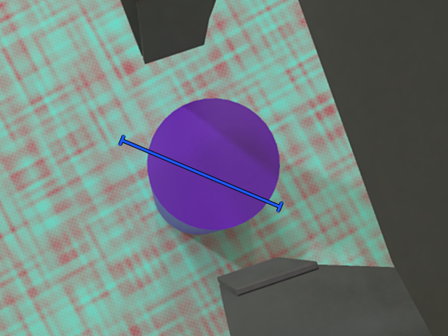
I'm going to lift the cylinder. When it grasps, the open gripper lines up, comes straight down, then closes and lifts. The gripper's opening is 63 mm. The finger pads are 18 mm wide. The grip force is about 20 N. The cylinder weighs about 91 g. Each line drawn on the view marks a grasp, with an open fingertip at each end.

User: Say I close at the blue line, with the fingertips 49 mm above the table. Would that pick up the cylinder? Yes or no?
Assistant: Yes
